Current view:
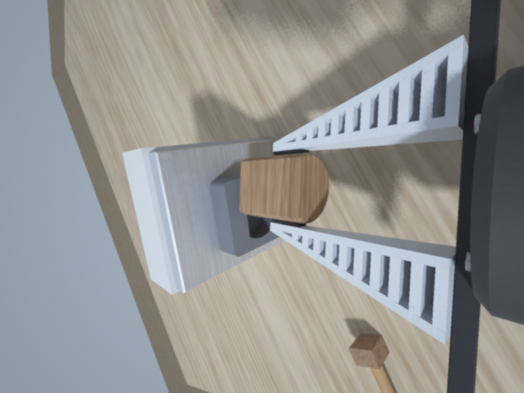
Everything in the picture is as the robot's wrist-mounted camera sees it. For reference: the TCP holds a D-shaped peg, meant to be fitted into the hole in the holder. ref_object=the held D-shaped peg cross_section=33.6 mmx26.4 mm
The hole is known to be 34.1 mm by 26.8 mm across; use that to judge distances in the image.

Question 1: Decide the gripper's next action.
Roll the D-shaped peg 12.7° counterclockwise, as seen from its rear end. Shift the D-shaped peg 14.6 mm down in the image and 9.6 mm farther from the camera. Then push it straight in.
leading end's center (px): [251, 186]
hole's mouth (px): [258, 211]
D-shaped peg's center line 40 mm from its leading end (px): [306, 188]
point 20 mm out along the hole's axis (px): [282, 214]
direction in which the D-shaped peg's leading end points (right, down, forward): [-0.69, -0.05, 0.72]
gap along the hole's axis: 2.1 mm
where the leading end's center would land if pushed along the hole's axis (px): [249, 186]
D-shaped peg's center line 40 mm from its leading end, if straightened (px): [306, 188]
